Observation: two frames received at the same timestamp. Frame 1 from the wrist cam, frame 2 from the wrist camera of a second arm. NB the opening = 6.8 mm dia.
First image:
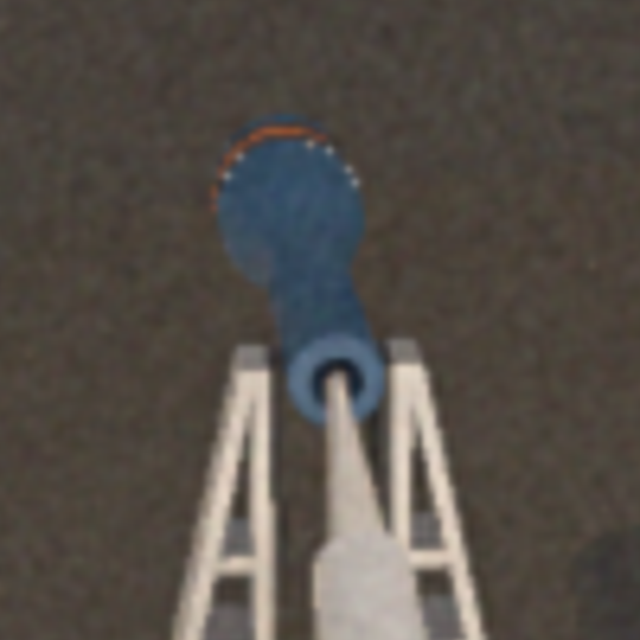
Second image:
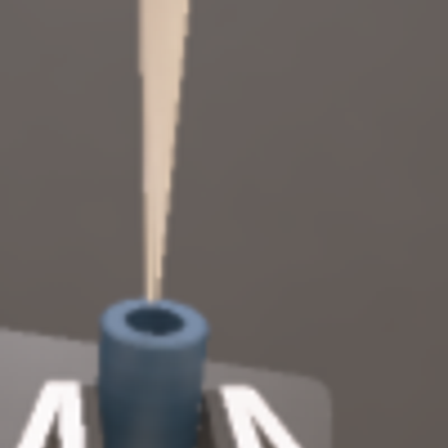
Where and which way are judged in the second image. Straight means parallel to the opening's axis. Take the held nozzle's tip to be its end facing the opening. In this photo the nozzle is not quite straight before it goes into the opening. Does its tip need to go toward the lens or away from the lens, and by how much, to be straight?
Toward the lens, 3°
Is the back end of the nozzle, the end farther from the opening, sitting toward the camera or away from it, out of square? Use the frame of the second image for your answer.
Toward the camera
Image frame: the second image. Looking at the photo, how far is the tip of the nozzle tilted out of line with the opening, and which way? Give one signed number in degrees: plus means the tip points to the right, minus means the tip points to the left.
2°
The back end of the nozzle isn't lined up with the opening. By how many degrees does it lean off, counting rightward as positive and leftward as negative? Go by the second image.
-2°
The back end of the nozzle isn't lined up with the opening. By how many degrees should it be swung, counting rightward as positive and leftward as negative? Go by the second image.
+2°
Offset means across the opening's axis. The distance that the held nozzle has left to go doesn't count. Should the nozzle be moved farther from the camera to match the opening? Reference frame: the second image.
No
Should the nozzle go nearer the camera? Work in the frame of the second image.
Yes
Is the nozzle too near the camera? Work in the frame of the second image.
No
